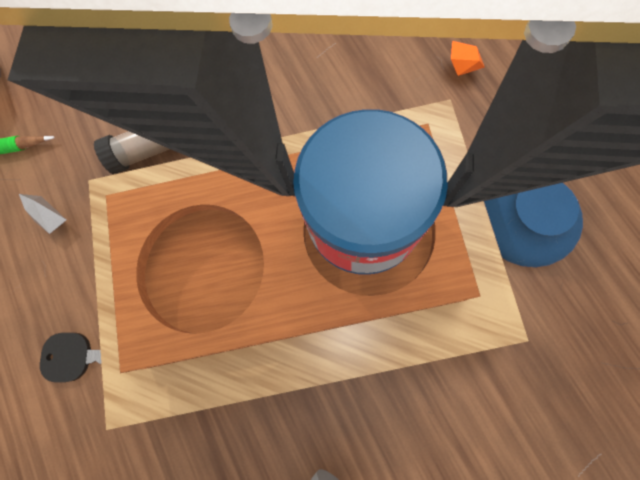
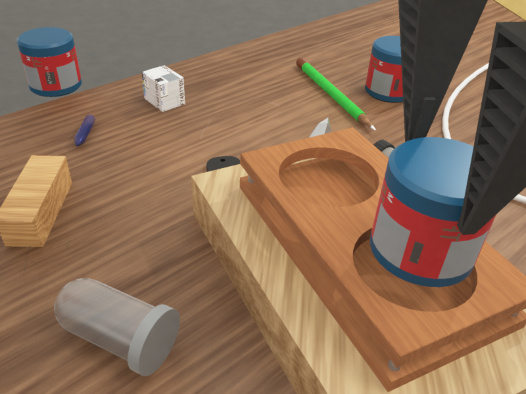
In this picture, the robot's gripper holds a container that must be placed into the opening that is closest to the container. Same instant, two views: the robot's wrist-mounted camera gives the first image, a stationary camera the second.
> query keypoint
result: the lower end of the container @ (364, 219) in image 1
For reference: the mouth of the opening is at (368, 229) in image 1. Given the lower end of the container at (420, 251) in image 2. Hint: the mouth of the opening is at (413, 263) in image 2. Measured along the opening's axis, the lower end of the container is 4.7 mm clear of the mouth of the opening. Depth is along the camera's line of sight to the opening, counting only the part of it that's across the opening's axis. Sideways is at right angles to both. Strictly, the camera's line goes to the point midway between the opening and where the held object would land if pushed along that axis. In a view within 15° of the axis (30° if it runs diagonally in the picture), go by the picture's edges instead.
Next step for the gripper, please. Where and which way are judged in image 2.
Shift the container 3.5 mm towards the camera. Then guide it straight in.
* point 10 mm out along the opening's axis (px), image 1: (370, 223)
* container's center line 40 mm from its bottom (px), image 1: (368, 185)
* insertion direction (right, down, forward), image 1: [0.07, 0.23, 0.97]
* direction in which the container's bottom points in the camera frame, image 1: [0.07, 0.23, 0.97]
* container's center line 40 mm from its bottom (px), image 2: (443, 181)
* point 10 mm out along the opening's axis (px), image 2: (419, 247)
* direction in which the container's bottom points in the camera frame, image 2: [-0.04, 0.78, 0.62]
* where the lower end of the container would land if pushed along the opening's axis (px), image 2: (417, 258)
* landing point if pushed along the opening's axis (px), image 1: (363, 222)
